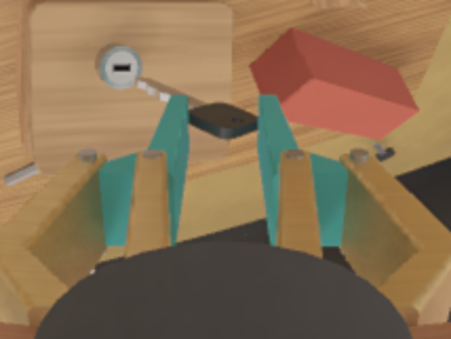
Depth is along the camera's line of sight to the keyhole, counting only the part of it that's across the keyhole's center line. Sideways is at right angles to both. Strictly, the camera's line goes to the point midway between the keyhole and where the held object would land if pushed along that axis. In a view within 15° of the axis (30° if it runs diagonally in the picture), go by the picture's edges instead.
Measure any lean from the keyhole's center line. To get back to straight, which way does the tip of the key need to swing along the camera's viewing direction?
Away from the camera
